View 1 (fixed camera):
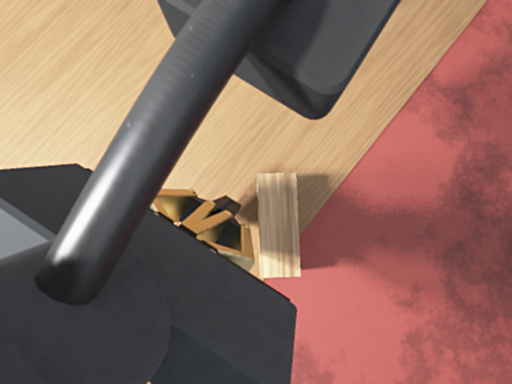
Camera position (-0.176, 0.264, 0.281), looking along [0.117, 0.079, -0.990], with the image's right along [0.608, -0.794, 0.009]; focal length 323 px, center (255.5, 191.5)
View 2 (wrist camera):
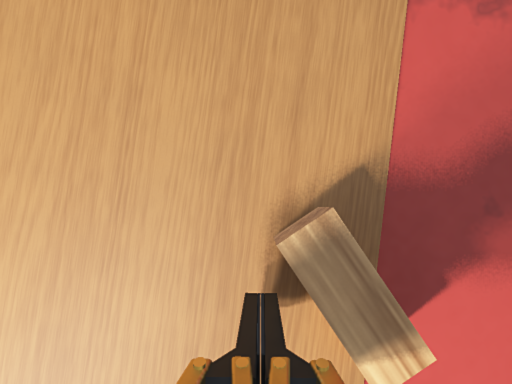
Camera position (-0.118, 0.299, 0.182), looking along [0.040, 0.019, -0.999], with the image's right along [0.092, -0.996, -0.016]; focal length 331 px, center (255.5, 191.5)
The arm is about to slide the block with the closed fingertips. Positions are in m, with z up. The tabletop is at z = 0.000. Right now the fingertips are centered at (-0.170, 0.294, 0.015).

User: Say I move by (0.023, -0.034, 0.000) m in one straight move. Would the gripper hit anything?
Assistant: Yes
